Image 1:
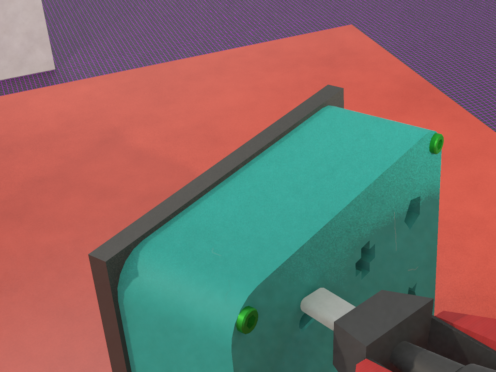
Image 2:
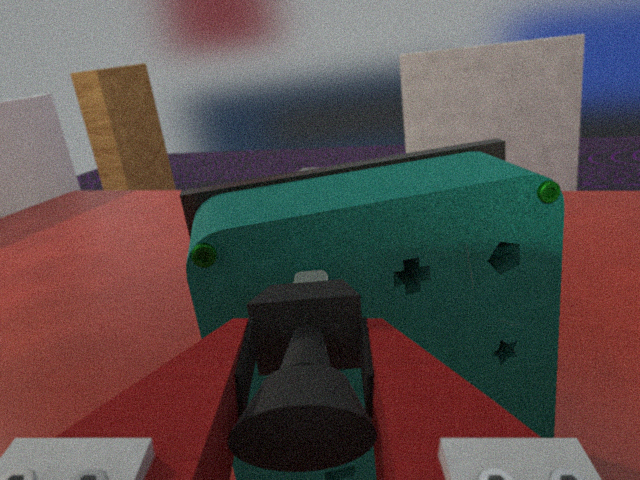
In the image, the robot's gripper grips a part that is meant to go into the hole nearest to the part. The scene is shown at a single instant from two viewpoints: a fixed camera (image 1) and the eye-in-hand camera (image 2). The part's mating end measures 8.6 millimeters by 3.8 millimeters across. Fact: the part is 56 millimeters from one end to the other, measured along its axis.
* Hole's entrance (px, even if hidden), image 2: (314, 295)
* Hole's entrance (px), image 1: (310, 315)
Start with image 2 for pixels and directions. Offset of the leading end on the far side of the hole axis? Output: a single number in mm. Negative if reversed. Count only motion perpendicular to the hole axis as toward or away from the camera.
-6
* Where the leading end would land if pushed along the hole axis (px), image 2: (310, 275)
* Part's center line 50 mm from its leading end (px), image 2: (303, 413)
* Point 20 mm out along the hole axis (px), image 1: (380, 344)
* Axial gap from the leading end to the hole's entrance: 1 mm
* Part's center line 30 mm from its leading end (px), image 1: (408, 358)
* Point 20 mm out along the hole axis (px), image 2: (328, 334)
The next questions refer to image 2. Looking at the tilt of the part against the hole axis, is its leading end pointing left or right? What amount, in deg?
Right, 11°
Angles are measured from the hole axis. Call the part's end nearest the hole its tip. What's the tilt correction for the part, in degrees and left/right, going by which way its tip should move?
11° left
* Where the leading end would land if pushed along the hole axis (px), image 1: (308, 297)
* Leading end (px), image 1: (312, 298)
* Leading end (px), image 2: (311, 277)
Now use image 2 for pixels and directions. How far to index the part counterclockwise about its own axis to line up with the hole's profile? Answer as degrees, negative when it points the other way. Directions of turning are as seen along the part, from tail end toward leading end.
2
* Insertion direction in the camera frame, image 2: [-0.19, -0.33, 0.93]
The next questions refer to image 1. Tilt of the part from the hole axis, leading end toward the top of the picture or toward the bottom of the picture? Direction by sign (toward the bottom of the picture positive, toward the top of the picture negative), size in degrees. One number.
-9
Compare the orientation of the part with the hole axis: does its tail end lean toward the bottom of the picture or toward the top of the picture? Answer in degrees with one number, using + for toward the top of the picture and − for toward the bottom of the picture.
-9
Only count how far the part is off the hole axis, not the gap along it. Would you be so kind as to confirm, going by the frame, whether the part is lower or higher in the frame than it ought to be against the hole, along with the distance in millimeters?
Higher, 4 mm
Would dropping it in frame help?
Yes
